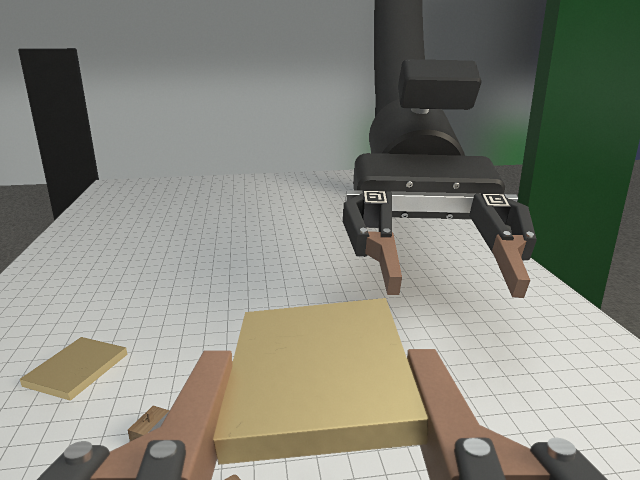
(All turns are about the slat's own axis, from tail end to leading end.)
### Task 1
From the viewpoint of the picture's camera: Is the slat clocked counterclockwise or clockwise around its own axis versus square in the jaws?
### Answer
counterclockwise

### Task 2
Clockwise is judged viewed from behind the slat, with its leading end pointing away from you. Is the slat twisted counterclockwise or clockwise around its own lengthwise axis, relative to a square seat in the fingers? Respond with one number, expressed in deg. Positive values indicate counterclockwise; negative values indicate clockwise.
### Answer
5.3

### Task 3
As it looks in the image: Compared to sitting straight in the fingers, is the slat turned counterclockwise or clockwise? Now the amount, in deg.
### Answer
5.3° counterclockwise

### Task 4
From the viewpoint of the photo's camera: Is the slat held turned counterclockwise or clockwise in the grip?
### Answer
counterclockwise
